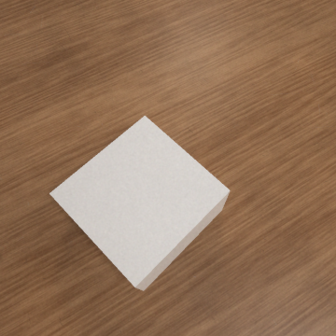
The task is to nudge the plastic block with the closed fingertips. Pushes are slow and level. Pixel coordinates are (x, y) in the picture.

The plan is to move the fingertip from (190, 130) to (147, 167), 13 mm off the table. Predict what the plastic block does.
It slides, and turns counterclockwise by about 5° (seen from above).
